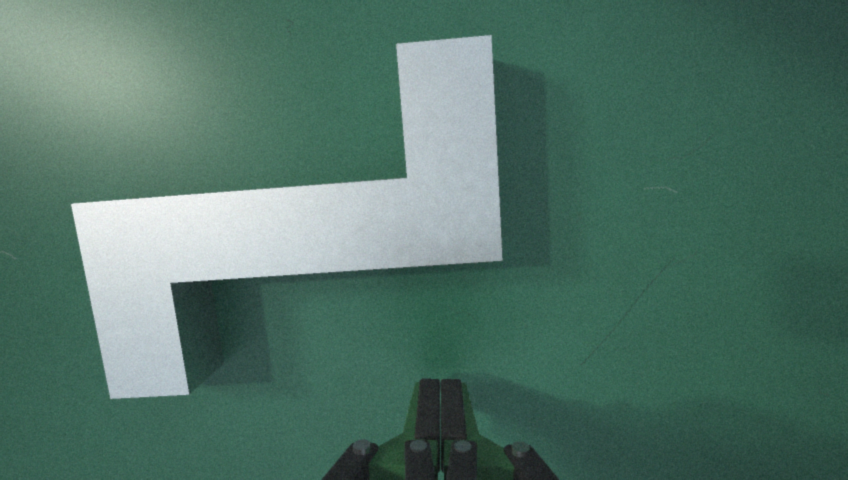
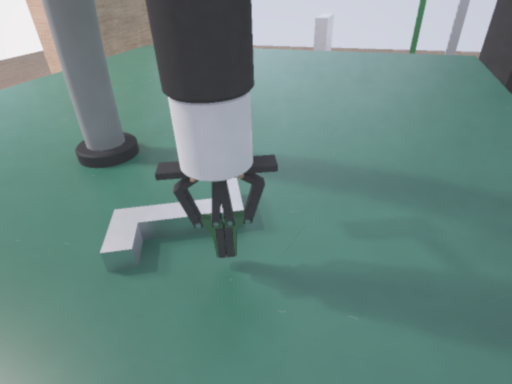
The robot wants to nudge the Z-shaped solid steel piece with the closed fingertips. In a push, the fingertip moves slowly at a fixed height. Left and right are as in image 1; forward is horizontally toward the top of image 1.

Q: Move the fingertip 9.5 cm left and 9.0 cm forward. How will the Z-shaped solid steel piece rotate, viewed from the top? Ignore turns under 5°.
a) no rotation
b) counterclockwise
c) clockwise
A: c

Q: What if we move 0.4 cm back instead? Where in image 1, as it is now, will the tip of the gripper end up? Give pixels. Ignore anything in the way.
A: (440, 404)
